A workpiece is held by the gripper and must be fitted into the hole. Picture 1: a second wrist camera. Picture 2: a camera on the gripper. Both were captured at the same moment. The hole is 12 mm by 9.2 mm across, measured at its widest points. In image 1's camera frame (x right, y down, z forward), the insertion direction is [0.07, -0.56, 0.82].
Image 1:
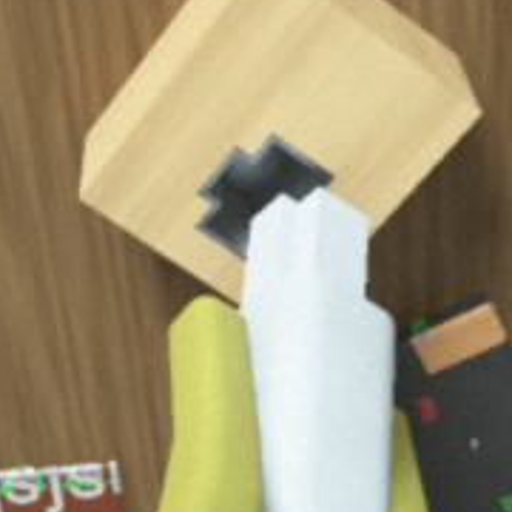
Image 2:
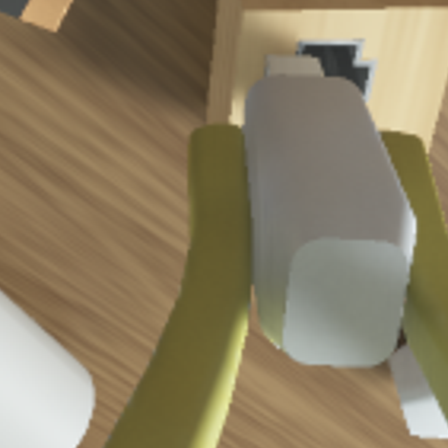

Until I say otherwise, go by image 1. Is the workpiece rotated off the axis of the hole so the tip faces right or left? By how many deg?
right, 9°
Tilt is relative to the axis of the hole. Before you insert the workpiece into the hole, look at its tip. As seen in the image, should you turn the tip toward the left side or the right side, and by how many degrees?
The left side, 9 degrees
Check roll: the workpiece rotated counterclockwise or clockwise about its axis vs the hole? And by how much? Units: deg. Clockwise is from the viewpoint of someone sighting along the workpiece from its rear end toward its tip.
clockwise, 1°
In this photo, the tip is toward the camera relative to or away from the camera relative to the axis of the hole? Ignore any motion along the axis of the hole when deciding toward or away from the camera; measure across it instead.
away
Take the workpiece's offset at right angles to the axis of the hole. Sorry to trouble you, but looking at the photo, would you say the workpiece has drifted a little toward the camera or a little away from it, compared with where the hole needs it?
away
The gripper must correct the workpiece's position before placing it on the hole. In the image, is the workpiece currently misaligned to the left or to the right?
To the right
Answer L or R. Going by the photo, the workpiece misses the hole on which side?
R
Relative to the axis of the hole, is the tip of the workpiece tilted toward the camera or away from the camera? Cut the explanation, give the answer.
toward
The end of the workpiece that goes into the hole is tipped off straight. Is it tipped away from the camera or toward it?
toward
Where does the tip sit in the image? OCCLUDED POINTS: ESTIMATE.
(307, 231)
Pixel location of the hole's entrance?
(263, 202)
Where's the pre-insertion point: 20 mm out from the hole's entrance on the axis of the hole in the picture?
(273, 290)
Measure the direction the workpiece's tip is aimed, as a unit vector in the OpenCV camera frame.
[0.16, -0.78, 0.60]
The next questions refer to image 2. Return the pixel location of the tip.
(286, 98)
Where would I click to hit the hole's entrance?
(323, 82)
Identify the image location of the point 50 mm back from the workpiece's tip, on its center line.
(339, 285)
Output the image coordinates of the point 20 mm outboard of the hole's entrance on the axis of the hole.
(355, 187)
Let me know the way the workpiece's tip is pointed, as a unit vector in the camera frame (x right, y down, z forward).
[0.03, -0.44, 0.90]
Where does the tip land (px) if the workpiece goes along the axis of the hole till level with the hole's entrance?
(284, 88)
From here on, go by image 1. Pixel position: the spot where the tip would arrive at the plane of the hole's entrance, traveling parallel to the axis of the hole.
(306, 222)
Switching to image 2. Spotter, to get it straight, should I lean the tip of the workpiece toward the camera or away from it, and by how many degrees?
Toward the camera, 19°
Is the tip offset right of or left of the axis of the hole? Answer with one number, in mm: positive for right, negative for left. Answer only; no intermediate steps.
-5
